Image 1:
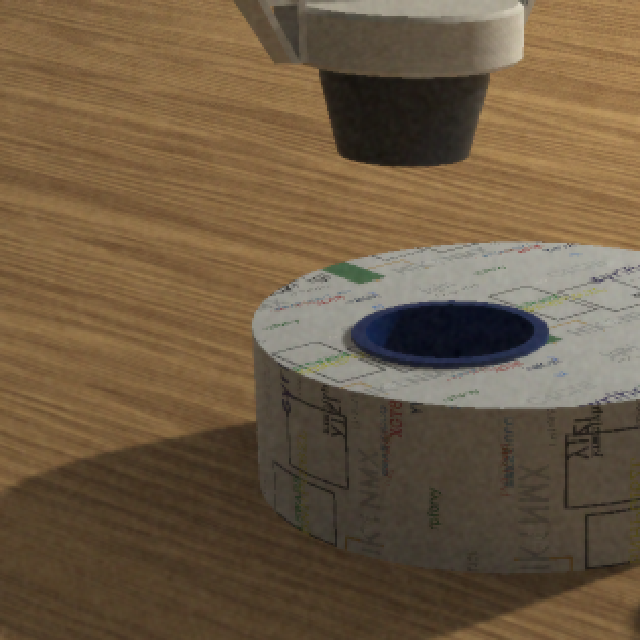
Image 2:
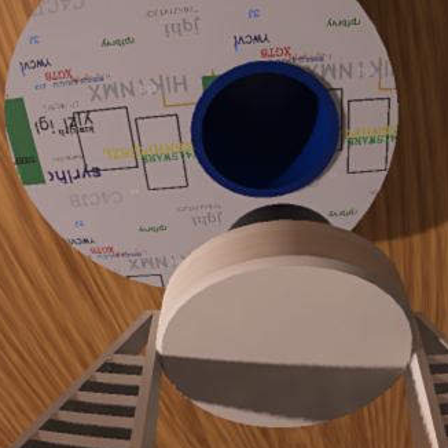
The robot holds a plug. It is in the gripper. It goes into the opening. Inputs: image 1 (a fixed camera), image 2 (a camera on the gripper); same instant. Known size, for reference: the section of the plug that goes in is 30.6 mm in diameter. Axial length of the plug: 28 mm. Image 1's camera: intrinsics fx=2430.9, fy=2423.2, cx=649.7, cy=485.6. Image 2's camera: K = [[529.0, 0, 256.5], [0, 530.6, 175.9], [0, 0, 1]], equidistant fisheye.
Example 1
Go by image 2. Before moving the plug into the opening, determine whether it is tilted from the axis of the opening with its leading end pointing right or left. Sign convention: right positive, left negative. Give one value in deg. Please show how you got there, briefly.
Leading end at (281, 253)
20 mm back along its center line: (285, 325)
If it were straight, that would be at (291, 323)
The difference has a component of 5.8 px left
At about 5.81 px/mm, that's 5.8 / 5.81 = 1.0 mm
Its rear end leans asin(1.0 / 20) = 3° that way, so its leading end points right
Final answer: 3
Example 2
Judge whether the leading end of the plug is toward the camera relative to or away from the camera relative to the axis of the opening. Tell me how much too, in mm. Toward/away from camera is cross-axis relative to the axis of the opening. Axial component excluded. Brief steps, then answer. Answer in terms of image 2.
Image 2: leading end at (281, 253), opening at (265, 134)
Image 1: leading end at (404, 152), opening at (450, 330)
Let g be the gap along the axis, d the offset away from image 2's camera, and s the offset to the right in image 2
s ≈ -0.3 mm
In image 2 it looks 24.0 mm out along the axis: 0.43 g + 0.9 d = 24.0
In image 1 it looks 32.5 mm out along the axis: 0.95 g + 0.23 d - 0.22 s = 32.5
Solving: g = 31.3 mm, d = 11.7 mm
Final answer: away, 11.7 mm
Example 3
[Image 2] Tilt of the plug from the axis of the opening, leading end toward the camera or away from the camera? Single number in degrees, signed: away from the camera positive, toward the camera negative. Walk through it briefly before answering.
If it were straight, the plug would be seen about 38° from end-on
It's seen about 39° from end-on
Its rear end leans 39 - 38 = 1° away from the camera, so its leading end points toward the camera
Final answer: -1
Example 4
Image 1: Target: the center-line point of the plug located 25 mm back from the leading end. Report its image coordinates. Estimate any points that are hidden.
(404, 15)
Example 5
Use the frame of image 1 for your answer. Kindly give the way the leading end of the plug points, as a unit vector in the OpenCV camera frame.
[-0.04, 0.94, 0.34]
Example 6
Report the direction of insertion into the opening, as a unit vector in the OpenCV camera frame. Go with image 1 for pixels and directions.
[-0.02, 0.93, 0.38]
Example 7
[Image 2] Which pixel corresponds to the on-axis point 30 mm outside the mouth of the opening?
(275, 200)
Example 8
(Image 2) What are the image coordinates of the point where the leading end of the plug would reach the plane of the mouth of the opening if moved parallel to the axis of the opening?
(270, 176)
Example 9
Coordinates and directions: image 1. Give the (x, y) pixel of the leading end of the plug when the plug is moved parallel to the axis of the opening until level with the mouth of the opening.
(407, 316)
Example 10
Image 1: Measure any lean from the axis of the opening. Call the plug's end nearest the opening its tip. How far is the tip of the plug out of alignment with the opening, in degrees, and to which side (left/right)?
2 degrees, left
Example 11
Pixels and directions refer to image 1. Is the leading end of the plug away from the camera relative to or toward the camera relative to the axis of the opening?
away
